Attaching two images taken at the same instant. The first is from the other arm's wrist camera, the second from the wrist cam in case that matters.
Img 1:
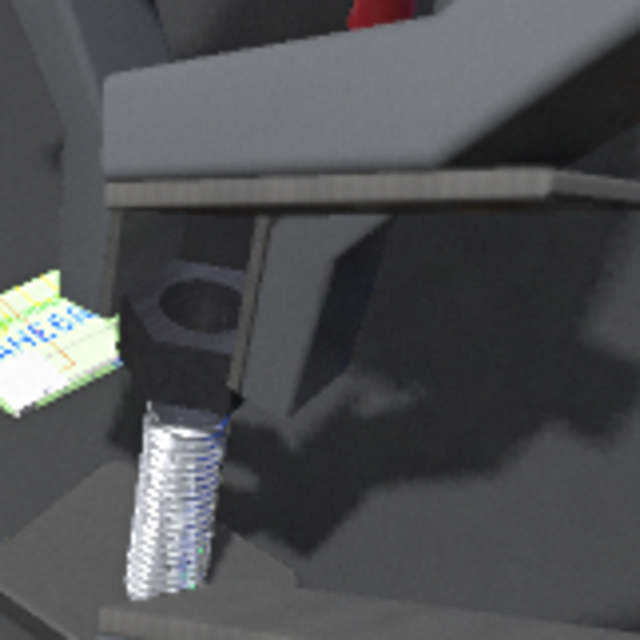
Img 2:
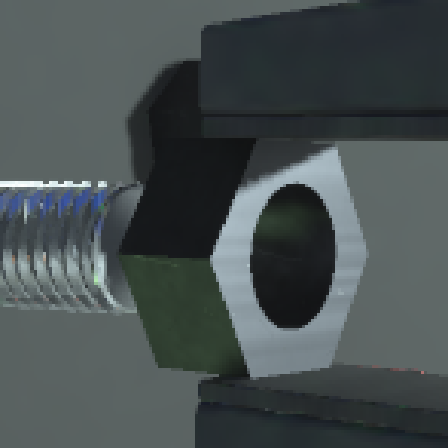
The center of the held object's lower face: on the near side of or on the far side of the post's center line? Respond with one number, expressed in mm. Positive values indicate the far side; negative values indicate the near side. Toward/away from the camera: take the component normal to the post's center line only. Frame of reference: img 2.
0
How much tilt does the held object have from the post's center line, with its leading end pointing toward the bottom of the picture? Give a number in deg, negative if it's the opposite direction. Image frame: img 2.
-1
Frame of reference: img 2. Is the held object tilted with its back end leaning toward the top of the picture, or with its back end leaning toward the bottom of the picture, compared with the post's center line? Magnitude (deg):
down, 1 degree
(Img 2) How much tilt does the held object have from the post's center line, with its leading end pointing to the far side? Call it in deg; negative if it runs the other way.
4
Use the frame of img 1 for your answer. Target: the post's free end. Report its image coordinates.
(189, 405)
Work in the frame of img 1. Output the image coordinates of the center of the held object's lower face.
(195, 366)
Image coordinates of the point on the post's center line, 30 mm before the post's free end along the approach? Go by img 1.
(214, 231)
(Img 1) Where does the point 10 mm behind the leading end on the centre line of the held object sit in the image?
(204, 306)
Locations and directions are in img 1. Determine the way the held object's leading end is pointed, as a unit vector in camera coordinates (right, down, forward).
[-0.12, 0.83, 0.55]
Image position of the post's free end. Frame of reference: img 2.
(137, 248)
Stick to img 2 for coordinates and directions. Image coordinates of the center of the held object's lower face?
(200, 250)
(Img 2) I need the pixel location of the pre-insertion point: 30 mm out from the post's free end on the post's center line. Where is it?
(435, 258)
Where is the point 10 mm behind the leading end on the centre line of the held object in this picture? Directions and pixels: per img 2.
(293, 256)
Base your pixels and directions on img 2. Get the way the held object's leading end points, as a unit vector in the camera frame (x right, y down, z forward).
[-0.80, 0.01, 0.60]
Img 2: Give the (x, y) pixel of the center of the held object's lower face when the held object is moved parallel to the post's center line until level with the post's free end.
(137, 248)
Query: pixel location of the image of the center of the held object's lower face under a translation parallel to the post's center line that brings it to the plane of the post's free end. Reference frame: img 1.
(189, 405)
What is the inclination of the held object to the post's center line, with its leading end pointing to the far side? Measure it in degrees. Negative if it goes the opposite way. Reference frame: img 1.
-4
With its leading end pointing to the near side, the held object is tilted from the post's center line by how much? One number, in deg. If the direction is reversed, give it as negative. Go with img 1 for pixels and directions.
4
